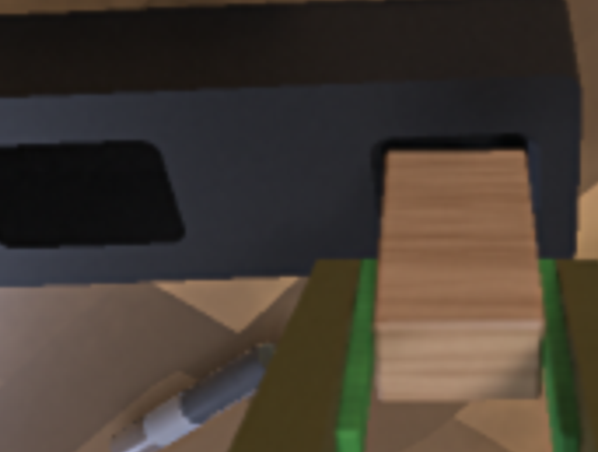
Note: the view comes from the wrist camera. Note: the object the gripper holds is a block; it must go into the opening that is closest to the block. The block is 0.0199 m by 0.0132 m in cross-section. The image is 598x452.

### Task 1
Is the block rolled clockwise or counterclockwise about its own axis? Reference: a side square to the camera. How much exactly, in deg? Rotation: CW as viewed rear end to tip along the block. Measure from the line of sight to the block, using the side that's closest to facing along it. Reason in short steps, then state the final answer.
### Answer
Across its tip, its midline runs from [393, 186] to [519, 185]
Square to the camera, that would run from [393, 187] to [519, 184]
So it's rolled about 1° clockwise
=> clockwise, 1 degree

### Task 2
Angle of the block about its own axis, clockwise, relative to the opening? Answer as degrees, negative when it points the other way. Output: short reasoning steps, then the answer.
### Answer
Across its tip, its midline runs from [393, 186] to [519, 185]
Matched to the opening, that would run from [393, 188] to [519, 183]
So it's rolled about 3° clockwise
=> 3

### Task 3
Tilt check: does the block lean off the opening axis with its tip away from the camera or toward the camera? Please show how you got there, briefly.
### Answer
Tip at [456, 185]
30 mm back along its center line: [458, 333]
If it were straight, that would be at [457, 352]
The difference has a component of 17.7 px toward the camera
At about 5.13 px/mm, that's 17.7 / 5.13 = 3.5 mm
Its rear end leans asin(3.5 / 30) = 7° that way, so its tip points away from the camera
=> away

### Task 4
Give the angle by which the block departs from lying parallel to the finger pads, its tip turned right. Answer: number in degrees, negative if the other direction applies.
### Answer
-1

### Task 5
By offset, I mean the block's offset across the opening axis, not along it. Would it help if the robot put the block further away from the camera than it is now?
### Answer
Yes
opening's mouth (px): [456, 182]
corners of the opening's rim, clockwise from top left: [379, 146], [529, 140], [529, 215], [388, 221]
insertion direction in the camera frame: [-0.01, -0.63, 0.77]
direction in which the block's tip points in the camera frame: [-0.01, -0.54, 0.84]
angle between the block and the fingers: 8 degrees
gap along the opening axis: 8.5 mm
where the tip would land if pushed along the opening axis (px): [456, 147]
